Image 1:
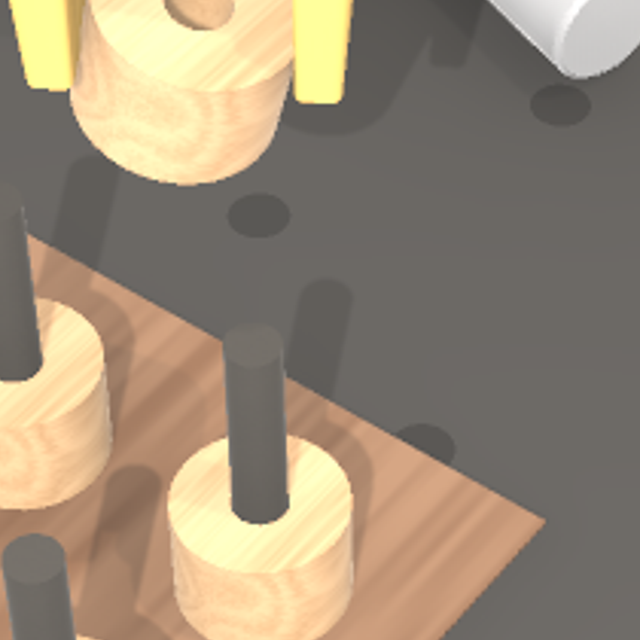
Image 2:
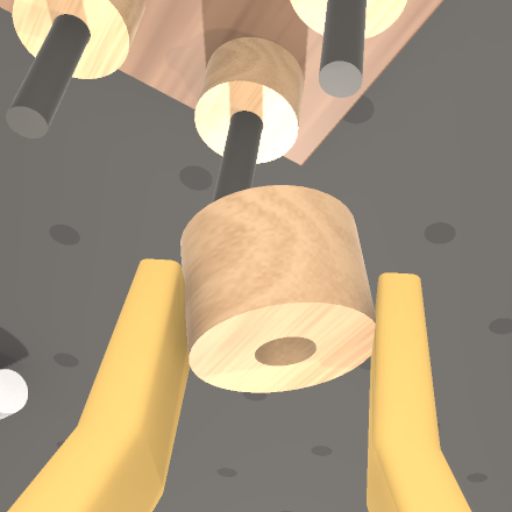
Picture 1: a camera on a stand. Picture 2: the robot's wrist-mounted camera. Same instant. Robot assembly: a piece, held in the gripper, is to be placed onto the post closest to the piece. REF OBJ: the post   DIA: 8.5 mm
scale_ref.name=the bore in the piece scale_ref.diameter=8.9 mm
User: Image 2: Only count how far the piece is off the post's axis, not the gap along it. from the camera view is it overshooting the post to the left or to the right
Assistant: to the left
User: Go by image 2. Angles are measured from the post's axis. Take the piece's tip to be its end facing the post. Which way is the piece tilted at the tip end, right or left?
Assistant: Left
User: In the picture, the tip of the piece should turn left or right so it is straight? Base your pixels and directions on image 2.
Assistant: right
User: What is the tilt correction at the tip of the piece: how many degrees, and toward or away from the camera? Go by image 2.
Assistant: 7° away from the camera
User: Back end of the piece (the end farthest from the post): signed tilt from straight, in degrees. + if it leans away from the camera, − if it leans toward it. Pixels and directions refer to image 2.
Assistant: 7°
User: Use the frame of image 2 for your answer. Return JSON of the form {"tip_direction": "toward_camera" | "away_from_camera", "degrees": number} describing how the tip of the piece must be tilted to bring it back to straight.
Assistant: {"tip_direction": "away_from_camera", "degrees": 7}
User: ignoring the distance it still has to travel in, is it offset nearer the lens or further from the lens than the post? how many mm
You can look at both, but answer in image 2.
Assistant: nearer the lens, 0.7 mm
